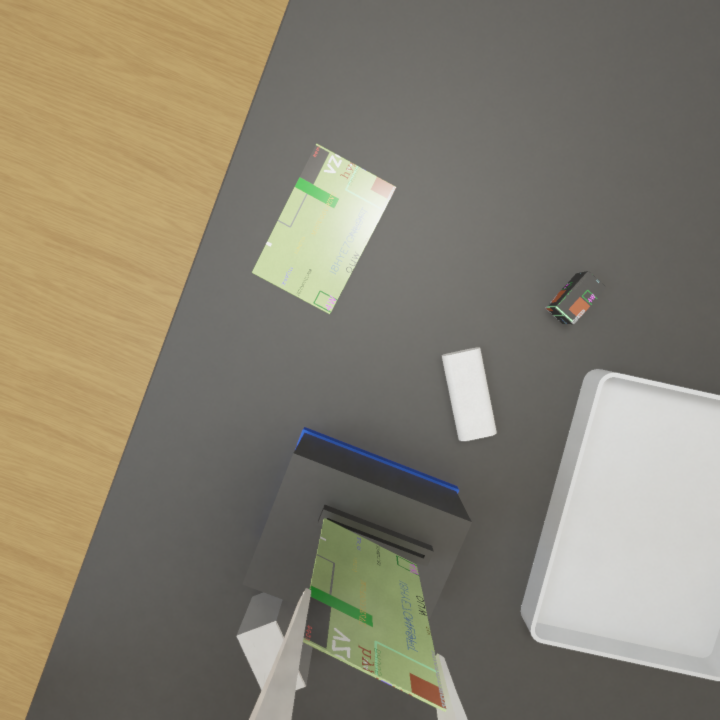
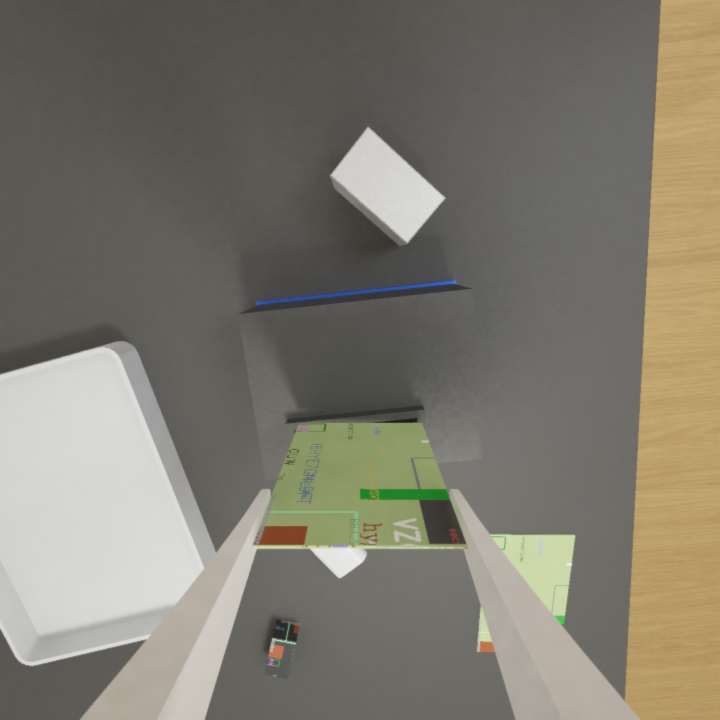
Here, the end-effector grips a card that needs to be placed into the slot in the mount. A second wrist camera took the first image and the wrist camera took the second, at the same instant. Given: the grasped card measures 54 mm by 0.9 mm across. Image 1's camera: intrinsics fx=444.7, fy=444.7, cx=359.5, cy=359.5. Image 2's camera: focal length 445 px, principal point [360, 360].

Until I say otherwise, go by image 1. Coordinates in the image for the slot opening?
[375, 538]

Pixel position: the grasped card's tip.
[370, 542]

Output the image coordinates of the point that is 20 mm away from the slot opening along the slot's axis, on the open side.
[376, 559]

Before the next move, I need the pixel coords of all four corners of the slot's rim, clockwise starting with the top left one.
[327, 518], [424, 555], [423, 558], [326, 521]

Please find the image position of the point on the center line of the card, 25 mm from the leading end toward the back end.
[370, 569]

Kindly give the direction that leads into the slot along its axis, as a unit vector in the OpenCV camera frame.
[0.01, -0.10, 0.99]

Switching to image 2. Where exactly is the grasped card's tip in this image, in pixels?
[360, 423]

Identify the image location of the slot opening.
[355, 426]

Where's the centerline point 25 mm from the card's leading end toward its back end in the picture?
[360, 447]

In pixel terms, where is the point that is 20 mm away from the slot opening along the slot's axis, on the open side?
[355, 444]

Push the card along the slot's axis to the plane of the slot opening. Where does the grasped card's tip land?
[360, 422]

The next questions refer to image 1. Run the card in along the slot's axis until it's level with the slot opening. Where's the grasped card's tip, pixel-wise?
[370, 539]

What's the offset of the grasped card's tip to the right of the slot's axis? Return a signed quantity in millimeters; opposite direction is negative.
-2.8

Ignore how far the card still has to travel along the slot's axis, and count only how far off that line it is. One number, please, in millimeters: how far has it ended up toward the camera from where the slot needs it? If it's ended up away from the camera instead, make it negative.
-0.8 mm

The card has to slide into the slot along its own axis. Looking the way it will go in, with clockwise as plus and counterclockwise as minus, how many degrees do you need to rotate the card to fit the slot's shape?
-6°

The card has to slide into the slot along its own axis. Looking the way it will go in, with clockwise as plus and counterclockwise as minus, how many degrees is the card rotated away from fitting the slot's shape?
+6°

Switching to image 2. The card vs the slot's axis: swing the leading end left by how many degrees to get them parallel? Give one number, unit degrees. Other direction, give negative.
0

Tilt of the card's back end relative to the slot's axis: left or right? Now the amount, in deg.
0 deg

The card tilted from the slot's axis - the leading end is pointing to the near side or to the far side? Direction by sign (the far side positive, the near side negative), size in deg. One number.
0
